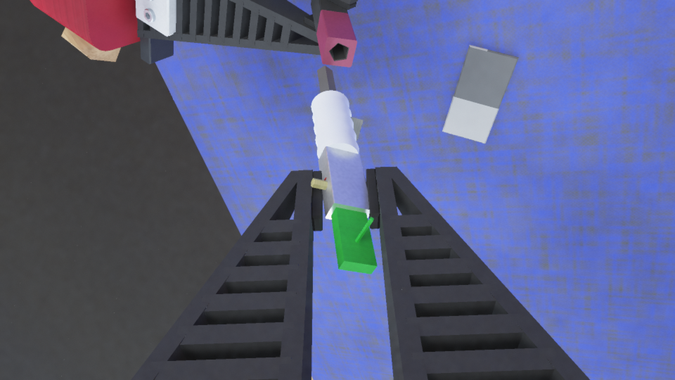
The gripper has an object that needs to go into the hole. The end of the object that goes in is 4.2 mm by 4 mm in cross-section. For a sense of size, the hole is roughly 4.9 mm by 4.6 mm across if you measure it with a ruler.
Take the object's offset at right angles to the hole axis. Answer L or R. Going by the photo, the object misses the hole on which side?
L
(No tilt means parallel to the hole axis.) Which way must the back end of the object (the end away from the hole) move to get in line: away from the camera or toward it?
Toward it
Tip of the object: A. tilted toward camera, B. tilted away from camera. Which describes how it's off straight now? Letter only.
A
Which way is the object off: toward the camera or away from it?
Away from the camera, 4.5 mm.
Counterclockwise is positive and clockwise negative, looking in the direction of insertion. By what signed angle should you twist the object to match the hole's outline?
+11°
